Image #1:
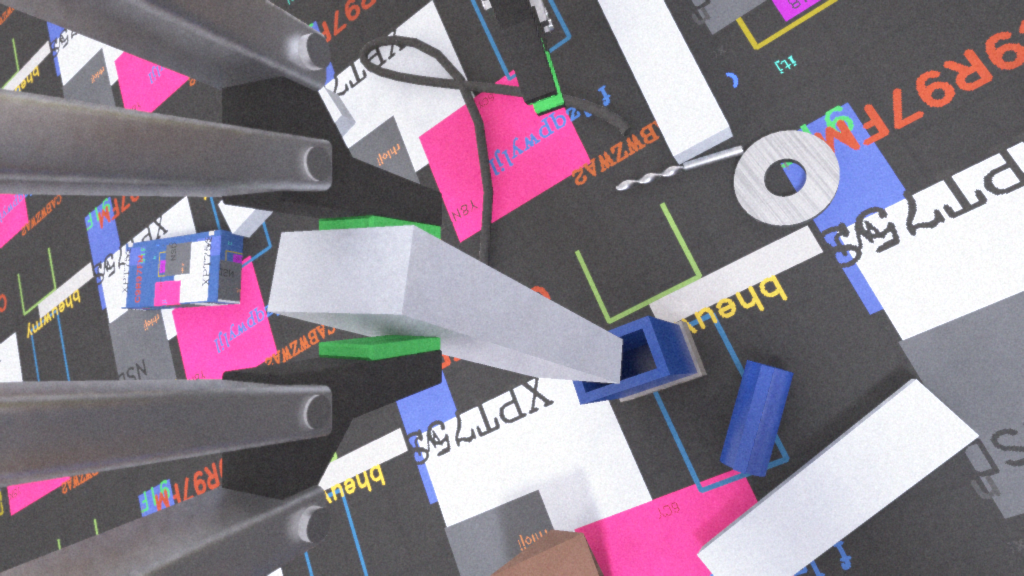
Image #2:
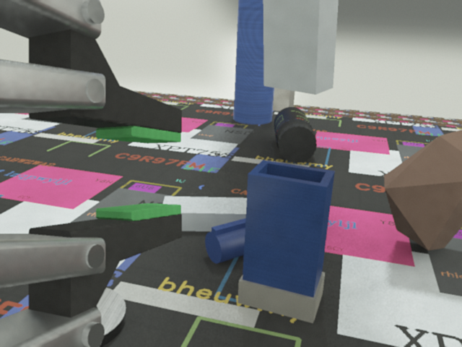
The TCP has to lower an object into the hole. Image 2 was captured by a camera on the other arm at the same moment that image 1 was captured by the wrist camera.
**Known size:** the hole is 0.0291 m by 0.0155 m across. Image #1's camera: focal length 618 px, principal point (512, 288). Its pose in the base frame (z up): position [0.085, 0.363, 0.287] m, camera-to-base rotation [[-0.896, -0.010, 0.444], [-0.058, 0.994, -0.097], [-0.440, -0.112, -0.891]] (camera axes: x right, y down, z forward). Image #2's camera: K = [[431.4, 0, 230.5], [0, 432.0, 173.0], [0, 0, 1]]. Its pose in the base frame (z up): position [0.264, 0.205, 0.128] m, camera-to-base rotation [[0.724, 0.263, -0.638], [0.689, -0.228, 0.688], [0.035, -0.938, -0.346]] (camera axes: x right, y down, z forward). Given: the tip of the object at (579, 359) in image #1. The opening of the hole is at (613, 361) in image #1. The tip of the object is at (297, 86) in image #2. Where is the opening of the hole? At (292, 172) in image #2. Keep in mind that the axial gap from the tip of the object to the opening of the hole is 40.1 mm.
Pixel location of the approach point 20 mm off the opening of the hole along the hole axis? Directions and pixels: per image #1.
(596, 360)

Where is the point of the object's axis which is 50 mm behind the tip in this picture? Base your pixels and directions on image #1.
(511, 334)

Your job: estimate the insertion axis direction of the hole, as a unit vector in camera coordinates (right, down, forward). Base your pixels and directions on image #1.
[0.44, 0.11, 0.89]

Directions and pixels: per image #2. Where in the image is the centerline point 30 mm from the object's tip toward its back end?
(299, 14)

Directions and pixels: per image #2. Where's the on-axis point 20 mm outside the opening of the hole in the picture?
(296, 131)

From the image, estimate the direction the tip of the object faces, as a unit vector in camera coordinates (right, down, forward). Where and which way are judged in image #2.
[0.04, 0.91, 0.42]

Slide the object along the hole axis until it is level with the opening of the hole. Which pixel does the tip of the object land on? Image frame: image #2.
(290, 172)

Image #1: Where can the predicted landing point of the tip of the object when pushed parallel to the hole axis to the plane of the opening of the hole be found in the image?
(616, 360)

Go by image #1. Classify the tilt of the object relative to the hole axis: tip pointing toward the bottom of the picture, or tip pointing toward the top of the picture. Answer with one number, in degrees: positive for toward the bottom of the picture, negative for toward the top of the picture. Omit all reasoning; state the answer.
6

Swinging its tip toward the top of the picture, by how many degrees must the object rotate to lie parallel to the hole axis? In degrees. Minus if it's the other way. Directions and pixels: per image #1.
6

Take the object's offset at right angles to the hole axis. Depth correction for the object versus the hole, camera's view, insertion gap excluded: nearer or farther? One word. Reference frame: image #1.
farther

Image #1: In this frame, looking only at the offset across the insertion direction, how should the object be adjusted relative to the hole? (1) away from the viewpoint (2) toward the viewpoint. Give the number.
1

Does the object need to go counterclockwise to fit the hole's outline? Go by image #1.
Yes

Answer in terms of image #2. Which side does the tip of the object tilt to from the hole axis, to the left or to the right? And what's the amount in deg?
Right, 4°

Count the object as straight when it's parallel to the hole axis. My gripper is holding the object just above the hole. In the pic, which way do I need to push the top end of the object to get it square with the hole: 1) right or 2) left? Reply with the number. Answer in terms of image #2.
1
